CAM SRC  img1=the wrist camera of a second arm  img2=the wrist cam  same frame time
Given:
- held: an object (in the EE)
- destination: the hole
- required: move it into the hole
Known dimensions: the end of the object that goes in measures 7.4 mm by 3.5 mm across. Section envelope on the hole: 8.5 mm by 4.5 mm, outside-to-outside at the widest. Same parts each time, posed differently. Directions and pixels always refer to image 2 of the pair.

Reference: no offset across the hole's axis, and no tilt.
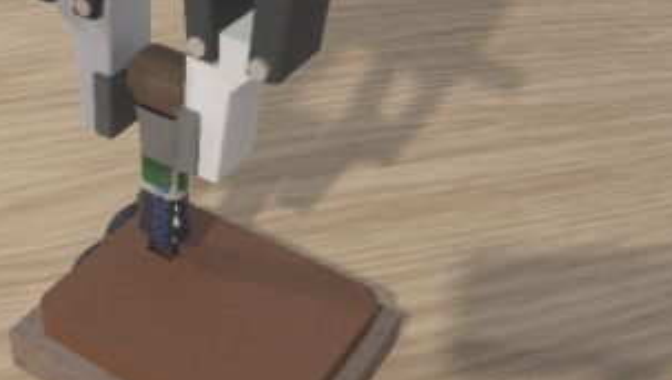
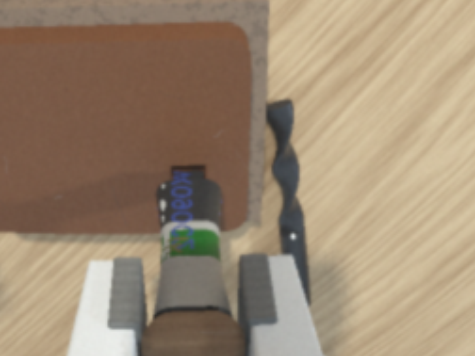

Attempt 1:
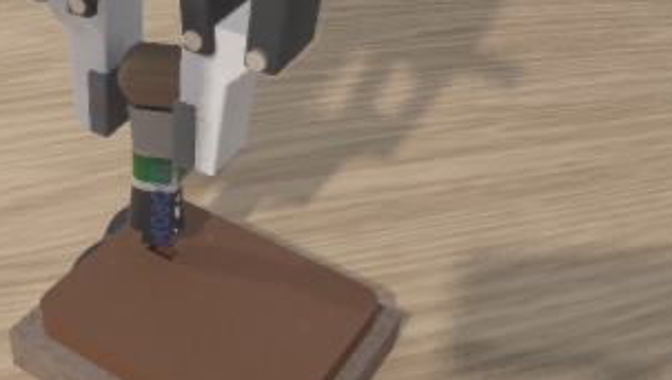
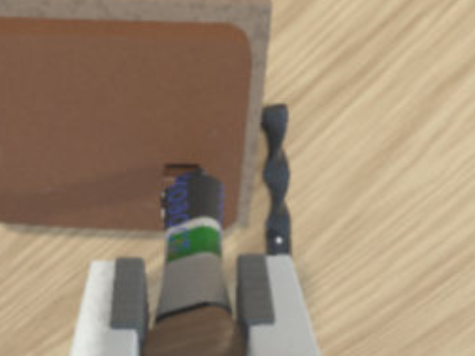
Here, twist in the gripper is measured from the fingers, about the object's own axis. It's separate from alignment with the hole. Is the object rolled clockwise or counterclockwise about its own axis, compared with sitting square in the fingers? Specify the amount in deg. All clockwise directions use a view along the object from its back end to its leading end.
counterclockwise, 23.2 deg
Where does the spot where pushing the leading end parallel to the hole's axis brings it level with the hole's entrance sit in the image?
(191, 171)

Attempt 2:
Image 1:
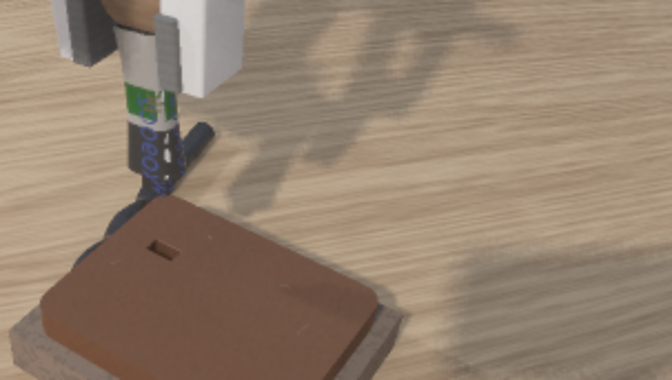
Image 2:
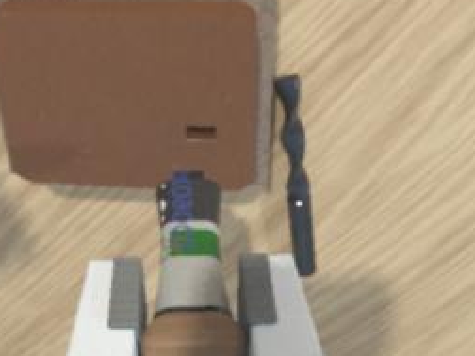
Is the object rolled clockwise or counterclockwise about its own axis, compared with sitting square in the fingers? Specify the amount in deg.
0.0 deg
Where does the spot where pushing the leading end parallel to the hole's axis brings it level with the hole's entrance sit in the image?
(194, 119)

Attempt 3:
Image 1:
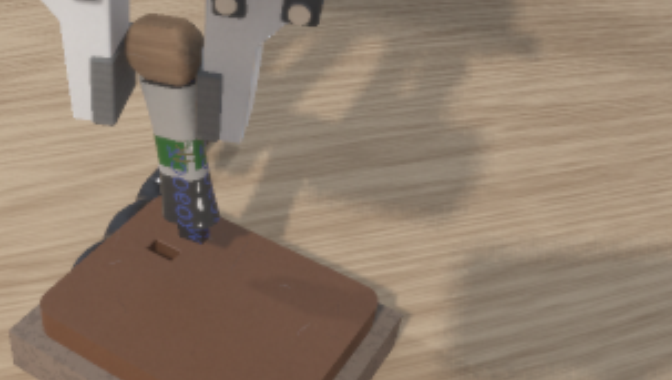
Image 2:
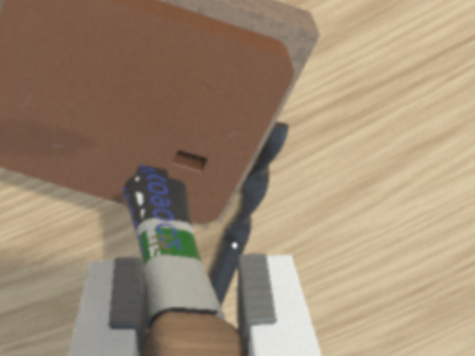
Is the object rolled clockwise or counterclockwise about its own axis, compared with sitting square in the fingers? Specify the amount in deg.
clockwise, 23.3 deg
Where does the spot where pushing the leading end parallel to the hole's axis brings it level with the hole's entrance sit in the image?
(151, 141)

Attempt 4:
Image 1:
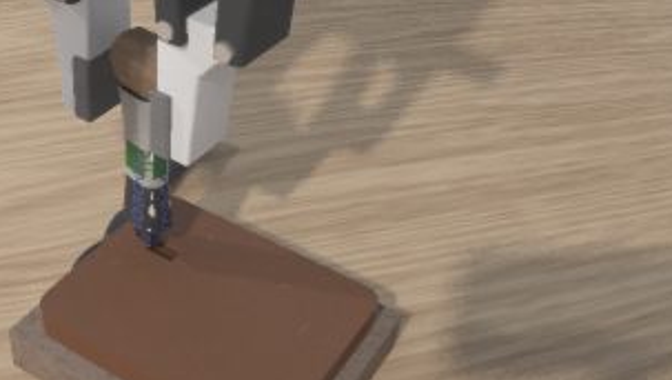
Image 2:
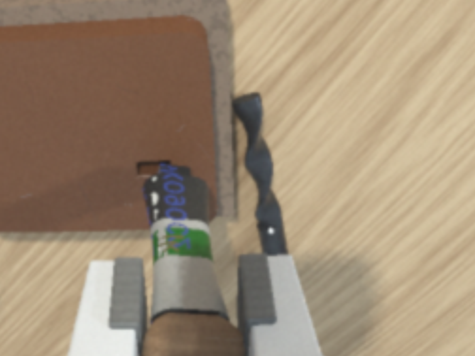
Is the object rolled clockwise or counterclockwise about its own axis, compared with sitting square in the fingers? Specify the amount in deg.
clockwise, 14.0 deg
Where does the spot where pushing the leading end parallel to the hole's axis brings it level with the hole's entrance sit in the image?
(173, 165)
